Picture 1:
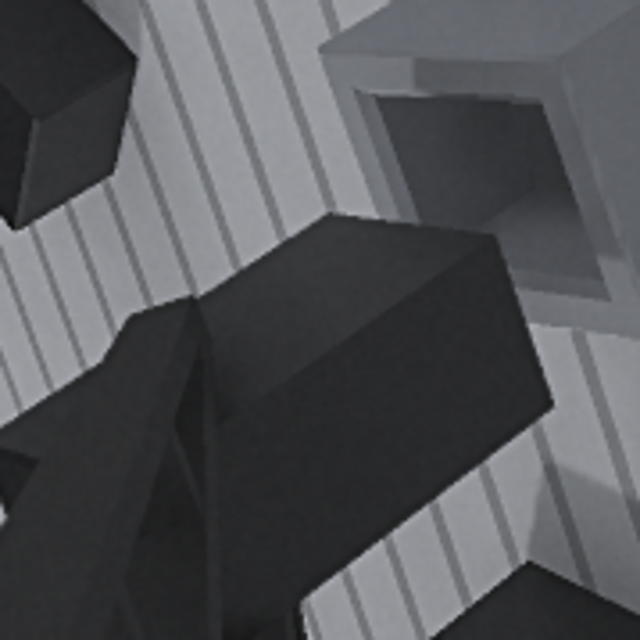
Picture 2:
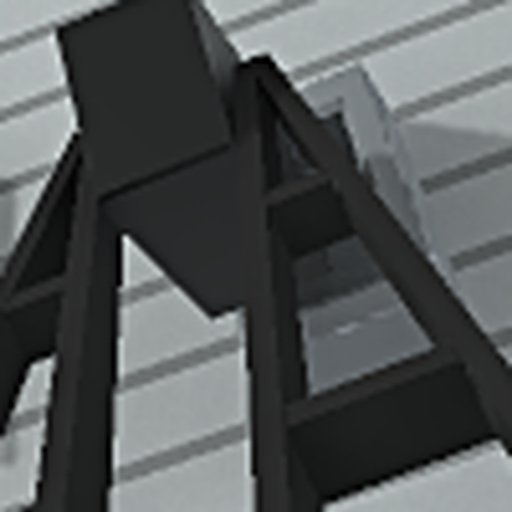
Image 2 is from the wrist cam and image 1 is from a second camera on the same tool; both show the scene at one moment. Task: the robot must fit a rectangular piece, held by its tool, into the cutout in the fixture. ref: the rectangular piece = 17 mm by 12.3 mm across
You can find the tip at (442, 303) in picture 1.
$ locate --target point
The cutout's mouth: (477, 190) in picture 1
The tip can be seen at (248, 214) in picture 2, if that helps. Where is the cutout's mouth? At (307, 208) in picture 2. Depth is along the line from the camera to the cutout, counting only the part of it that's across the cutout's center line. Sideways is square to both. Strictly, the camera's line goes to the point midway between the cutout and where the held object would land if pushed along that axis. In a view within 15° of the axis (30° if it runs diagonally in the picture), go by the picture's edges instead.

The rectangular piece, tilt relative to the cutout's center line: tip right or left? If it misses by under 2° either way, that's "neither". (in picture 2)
neither
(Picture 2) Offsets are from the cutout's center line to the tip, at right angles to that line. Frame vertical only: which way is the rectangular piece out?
Toward the bottom
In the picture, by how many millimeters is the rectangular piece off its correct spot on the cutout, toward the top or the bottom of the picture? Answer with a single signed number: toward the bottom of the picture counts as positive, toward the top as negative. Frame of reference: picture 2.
+2.6 mm
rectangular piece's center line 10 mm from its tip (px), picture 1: (335, 378)
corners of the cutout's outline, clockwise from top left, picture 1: (364, 99), (535, 109), (598, 288), (424, 264)
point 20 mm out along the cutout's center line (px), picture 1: (263, 335)
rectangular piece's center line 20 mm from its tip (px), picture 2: (182, 135)
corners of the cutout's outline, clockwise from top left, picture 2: (223, 155), (338, 107), (397, 266), (274, 316)
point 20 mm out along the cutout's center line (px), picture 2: (248, 131)
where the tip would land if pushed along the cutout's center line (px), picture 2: (268, 238)
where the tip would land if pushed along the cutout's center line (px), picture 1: (512, 253)
